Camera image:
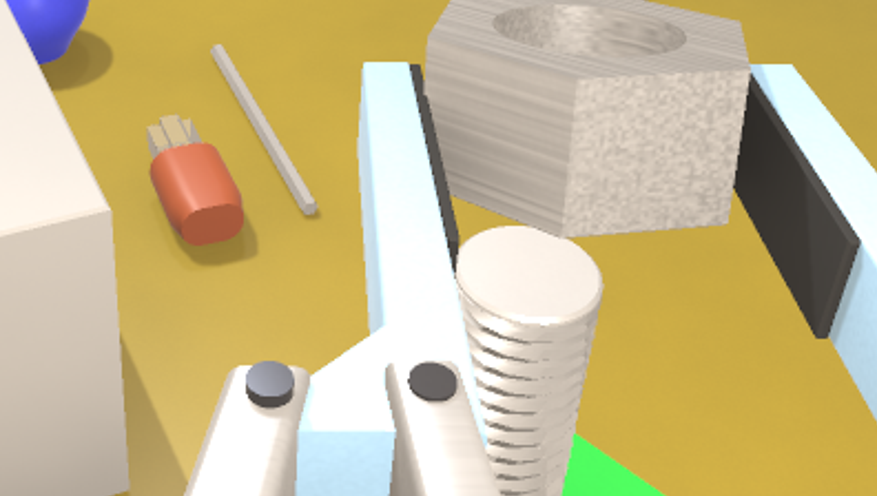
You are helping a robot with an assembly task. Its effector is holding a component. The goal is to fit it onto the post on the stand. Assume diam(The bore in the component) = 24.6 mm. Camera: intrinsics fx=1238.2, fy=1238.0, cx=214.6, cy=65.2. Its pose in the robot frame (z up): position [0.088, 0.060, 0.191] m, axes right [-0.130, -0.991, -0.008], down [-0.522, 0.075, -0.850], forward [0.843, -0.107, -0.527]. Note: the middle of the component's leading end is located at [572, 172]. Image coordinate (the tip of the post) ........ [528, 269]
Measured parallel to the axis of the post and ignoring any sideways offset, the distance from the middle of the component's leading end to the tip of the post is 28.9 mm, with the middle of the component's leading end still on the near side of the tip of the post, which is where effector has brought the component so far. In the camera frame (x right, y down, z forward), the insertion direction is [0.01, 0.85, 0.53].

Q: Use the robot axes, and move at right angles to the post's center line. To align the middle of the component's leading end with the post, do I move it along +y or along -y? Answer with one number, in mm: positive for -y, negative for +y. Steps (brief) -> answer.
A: Move right ≈ -3.8 mm, along [-0.44, -0.90, 0.00]
Move farther from the camera ≈ 12.6 mm, along [0.90, -0.44, 0.00]
y: -3.8 × -0.9 + 12.6 × -0.44 = -2.1 mm
Final answer: 2.1
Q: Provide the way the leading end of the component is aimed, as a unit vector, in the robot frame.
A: [-0.24, 0.05, -0.97]
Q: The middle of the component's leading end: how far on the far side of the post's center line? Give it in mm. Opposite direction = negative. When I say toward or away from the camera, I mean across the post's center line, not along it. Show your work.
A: Leading end at [572, 172], post at [528, 269]
Gap along the axis ≈ 28.9 mm
Pushed straight on, it lands at [544, 328]
Its miss has a component of 54.4 px closer to the camera
Scale that way ≈ 4.31 px/mm
Offset = 54.4 / 4.31 = 12.6 mm
Final answer: -12.6
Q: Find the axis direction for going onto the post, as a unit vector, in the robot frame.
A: [0.00, 0.00, -1.00]
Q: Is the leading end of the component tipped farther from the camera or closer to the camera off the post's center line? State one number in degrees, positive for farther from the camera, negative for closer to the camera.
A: -14
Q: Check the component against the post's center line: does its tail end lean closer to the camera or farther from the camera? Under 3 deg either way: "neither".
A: farther
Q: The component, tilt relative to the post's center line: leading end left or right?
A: right
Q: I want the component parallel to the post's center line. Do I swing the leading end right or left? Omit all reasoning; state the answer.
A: left
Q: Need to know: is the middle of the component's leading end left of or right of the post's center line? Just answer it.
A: right
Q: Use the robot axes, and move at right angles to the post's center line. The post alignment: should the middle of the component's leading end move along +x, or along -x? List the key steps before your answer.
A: Move right ≈ -3.8 mm, along [-0.44, -0.90, 0.00]
Move farther from the camera ≈ 12.6 mm, along [0.90, -0.44, 0.00]
x: -3.8 × -0.44 + 12.6 × 0.9 = 13.0 mm
Final answer: +x
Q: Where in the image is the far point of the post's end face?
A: [536, 228]
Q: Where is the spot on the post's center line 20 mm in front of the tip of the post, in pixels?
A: [545, 167]
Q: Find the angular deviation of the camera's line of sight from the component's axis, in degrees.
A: 68
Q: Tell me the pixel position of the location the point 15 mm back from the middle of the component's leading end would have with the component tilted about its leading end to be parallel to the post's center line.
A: [589, 79]
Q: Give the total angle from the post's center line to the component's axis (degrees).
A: 14
